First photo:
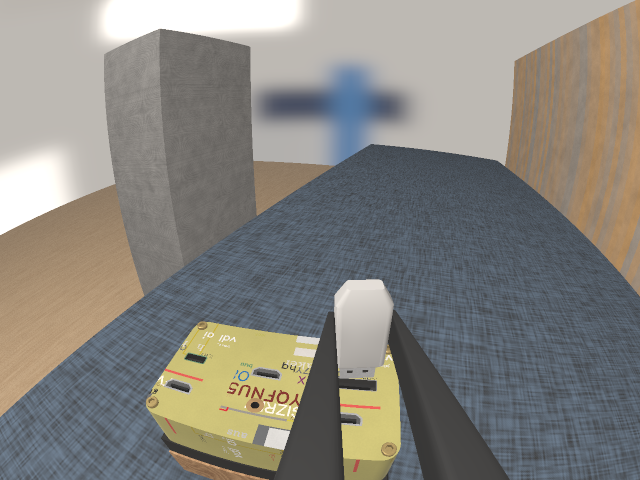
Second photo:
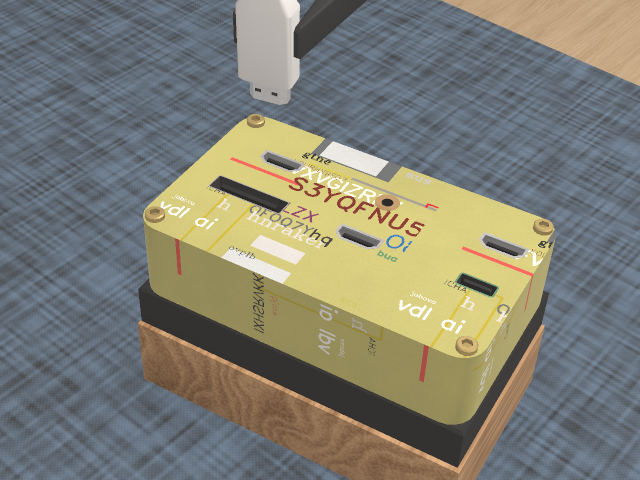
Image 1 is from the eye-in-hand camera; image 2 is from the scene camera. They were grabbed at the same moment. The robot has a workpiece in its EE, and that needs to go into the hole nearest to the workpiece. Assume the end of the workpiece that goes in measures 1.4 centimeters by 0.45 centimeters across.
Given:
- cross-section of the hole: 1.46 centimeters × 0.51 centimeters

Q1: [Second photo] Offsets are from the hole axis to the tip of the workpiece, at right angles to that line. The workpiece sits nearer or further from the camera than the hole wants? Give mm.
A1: Nearer, 2.5 mm.
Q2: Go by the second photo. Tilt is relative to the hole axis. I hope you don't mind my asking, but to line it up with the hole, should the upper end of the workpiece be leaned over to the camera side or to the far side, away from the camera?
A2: Far side
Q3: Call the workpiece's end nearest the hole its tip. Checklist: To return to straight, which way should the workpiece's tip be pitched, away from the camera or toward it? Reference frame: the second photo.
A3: The tip should be pitched 3° toward the camera.
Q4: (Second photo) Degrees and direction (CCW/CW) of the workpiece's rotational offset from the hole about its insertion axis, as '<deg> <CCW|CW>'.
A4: 8 CCW
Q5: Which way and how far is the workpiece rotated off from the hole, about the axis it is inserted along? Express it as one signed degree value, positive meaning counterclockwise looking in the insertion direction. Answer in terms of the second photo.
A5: +8°
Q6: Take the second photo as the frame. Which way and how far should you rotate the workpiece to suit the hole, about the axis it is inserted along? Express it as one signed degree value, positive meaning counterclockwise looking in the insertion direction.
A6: -8°
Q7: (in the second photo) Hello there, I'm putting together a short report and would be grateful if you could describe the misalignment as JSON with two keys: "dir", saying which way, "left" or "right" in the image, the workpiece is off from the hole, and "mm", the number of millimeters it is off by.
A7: {"dir": "left", "mm": 4.3}
